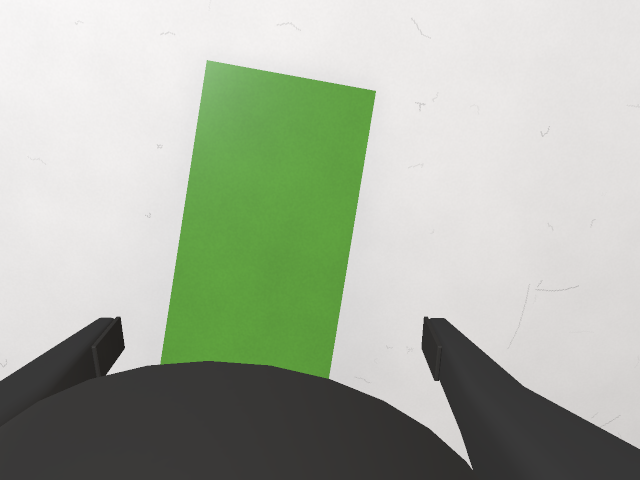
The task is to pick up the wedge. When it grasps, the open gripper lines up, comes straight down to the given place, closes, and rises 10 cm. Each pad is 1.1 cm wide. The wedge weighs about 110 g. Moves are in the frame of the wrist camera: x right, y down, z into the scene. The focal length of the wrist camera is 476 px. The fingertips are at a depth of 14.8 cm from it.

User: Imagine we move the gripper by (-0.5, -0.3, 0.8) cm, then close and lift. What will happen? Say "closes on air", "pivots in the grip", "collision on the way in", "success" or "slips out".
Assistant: success

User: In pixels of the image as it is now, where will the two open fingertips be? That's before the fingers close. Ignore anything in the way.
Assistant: (115, 319) and (400, 319)
